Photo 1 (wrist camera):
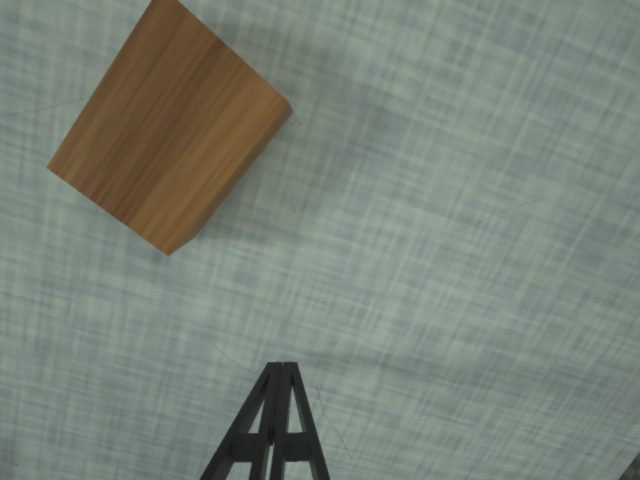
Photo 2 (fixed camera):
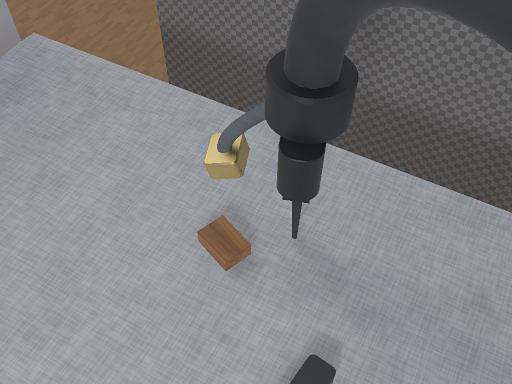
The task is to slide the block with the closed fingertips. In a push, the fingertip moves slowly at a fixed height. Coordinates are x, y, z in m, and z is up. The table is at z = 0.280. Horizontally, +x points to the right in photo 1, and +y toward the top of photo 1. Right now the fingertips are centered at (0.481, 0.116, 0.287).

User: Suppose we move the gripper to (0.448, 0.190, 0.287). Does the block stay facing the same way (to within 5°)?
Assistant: No

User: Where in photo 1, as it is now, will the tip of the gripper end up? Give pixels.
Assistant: (153, 134)

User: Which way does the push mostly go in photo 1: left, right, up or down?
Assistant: up

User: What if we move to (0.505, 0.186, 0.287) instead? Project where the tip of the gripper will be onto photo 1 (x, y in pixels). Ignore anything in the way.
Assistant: (362, 149)

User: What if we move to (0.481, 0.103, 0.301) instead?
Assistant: (279, 435)
